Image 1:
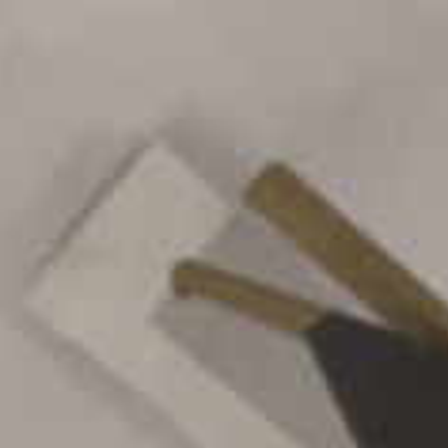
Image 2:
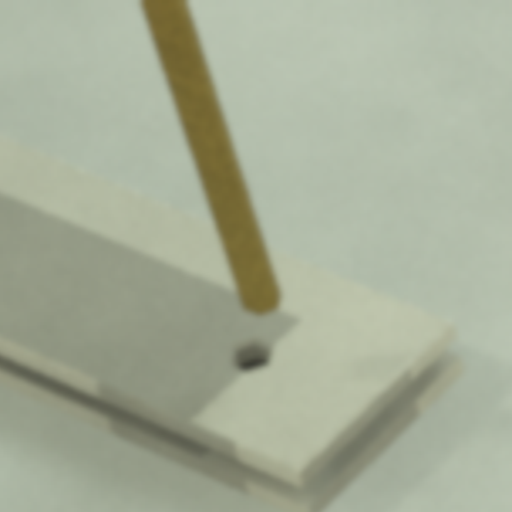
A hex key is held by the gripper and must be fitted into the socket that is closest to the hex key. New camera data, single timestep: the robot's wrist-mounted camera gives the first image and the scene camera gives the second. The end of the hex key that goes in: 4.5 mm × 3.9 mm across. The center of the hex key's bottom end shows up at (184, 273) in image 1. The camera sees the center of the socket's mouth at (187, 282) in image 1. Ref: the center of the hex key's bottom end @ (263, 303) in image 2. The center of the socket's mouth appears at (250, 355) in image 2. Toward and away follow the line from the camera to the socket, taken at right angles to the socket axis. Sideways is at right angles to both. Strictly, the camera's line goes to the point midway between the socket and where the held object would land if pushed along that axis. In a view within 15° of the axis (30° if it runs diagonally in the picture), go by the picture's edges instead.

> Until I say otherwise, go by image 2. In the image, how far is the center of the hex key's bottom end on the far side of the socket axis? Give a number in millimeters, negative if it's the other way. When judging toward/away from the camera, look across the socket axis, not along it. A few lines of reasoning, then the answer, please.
Image 2: tip at (263, 303), socket at (250, 355)
Image 1: tip at (184, 273), socket at (187, 282)
Let g be the gap along the axis, d the offset away from image 2's camera, and s the offset to the right in image 2
s ≈ 2.8 mm
In image 2 it looks 5.1 mm out along the axis: 0.77 g + 0.64 d = 5.1
In image 1 it looks -0.8 mm across the axis (down is positive): 0.78 d + 0.62 s = -0.8
Solving: g = 9.3 mm, d = -3.3 mm
=> -3.3

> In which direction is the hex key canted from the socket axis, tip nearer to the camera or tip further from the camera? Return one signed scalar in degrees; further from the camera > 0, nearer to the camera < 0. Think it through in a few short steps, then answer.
If it were straight, the hex key would be seen about 51° from end-on
It's seen about 50° from end-on
Its rear end leans 51 - 50 = 1° nearer to the camera, so its tip points further from the camera
=> 1

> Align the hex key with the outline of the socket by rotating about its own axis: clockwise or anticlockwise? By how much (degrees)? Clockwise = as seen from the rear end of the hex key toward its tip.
Can't tell exactly from this view: probably between 22° clockwise and 7° anticlockwise. A closer look or another angle would help.

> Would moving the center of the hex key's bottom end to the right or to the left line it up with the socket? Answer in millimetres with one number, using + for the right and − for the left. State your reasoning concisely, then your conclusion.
Tip at (263, 303), socket at (250, 355)
Gap along the axis ≈ 9.3 mm
Pushed straight in, it lands at (280, 368)
Its miss has a component of 25.4 px to the right
Scale that way ≈ 9.09 px/mm
Offset = 25.4 / 9.09 = 2.8 mm
=> -2.8

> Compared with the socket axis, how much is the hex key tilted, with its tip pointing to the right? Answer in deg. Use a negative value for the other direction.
3

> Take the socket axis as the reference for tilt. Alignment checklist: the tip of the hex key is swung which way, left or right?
right
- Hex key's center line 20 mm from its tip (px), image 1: (239, 295)
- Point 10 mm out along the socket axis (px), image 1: (209, 294)
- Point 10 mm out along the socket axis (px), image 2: (231, 285)
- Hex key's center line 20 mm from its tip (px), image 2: (215, 158)
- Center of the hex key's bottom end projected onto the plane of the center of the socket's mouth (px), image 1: (164, 263)

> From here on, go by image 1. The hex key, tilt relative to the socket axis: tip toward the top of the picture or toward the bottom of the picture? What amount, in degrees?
Down, 3°
